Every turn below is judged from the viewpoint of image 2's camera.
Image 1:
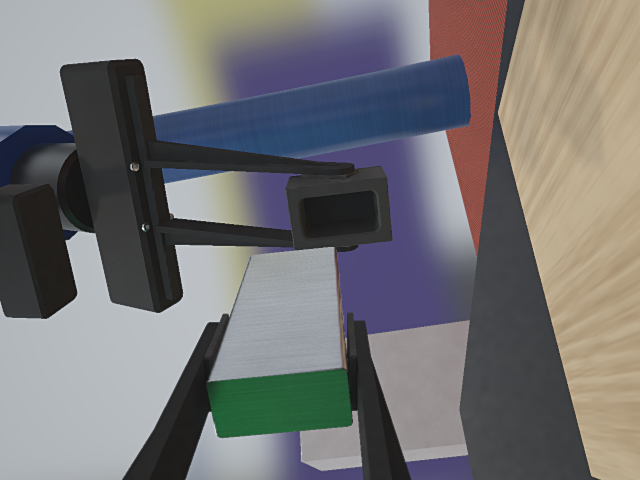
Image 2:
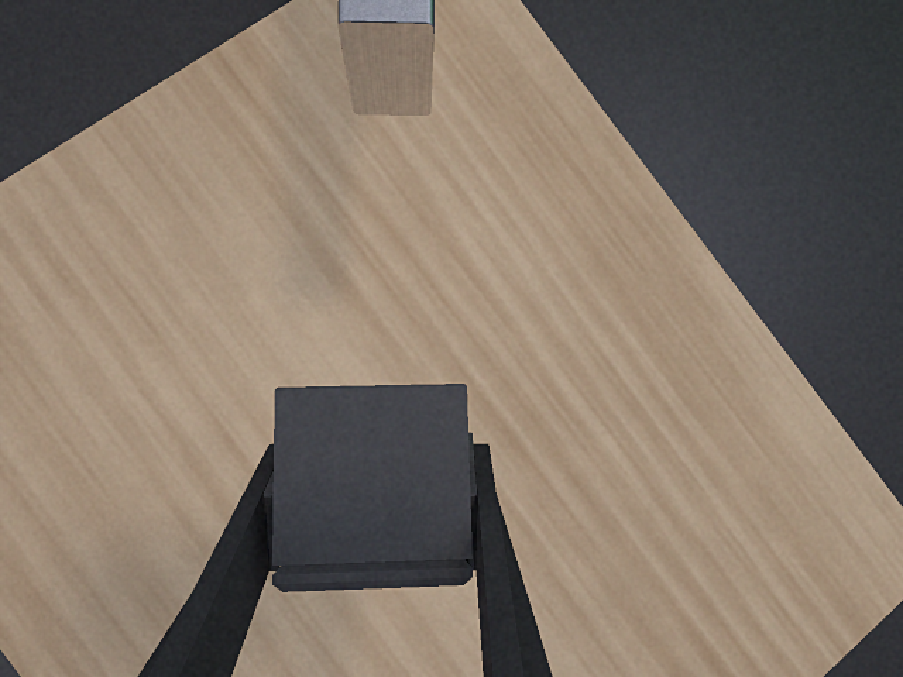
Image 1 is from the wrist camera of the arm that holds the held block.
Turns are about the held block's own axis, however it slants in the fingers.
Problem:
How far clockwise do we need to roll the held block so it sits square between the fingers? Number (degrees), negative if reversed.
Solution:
-5
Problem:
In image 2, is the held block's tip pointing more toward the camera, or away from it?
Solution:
toward
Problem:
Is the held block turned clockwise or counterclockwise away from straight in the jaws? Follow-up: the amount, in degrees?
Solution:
5 deg clockwise
